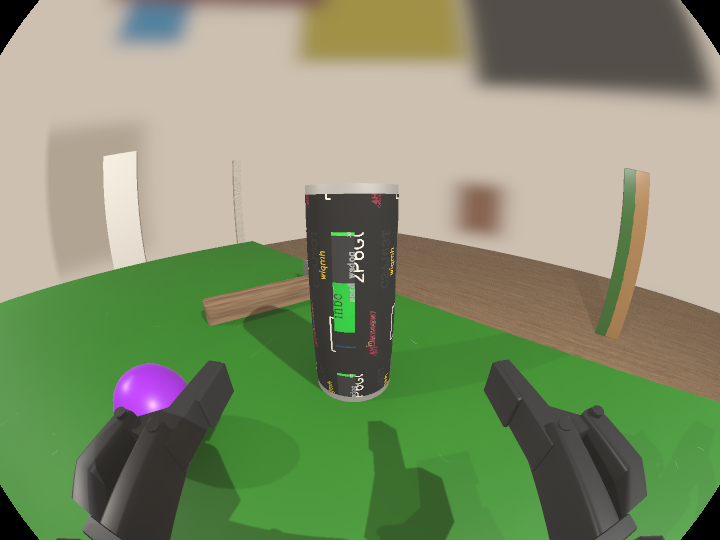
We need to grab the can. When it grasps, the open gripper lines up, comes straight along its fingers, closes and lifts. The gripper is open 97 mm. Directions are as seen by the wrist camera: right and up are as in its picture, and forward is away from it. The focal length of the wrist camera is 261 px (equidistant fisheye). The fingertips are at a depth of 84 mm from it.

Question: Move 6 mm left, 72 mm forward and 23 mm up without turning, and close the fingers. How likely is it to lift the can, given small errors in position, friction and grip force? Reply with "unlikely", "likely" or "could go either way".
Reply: could go either way

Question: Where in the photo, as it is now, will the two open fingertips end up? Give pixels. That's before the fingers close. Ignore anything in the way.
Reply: [271, 297] and [427, 297]

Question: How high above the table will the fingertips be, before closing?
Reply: 67 mm

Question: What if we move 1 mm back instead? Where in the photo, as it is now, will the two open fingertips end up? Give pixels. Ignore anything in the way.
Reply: [229, 377] and [488, 377]

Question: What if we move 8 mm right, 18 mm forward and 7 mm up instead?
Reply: [264, 349] and [487, 345]
